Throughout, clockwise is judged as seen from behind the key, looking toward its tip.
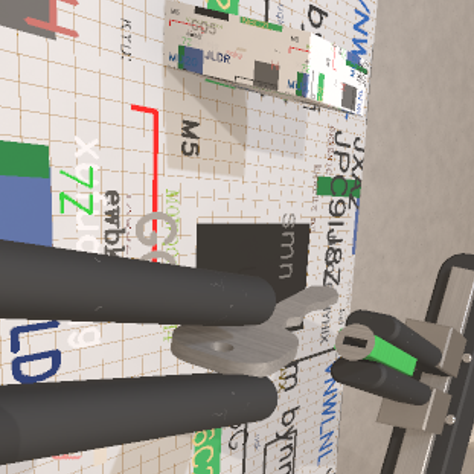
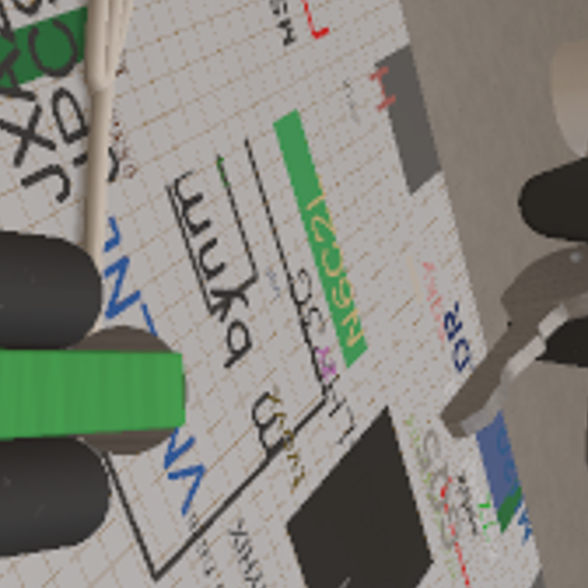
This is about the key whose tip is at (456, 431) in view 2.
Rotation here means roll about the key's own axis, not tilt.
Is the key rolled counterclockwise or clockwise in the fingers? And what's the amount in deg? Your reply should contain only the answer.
22° clockwise
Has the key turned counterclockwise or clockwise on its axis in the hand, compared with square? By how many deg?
22° clockwise
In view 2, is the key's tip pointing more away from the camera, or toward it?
toward
